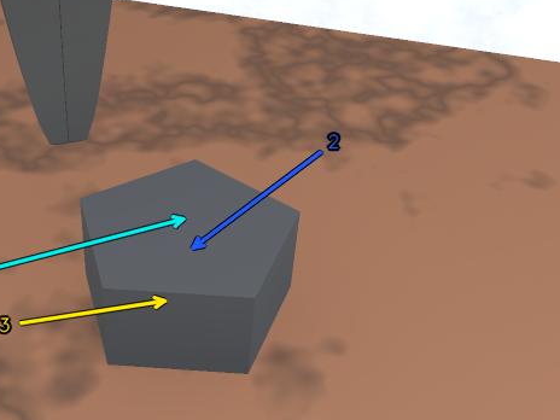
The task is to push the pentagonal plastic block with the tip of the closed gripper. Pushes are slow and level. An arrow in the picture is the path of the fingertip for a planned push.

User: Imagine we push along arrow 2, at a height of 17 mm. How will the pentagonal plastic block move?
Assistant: It slides along with almost no turn.

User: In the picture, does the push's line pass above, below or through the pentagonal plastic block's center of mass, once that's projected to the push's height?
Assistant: Through it

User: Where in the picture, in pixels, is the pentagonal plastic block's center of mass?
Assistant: (185, 266)

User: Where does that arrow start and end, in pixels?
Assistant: From (320, 152) to (193, 247)
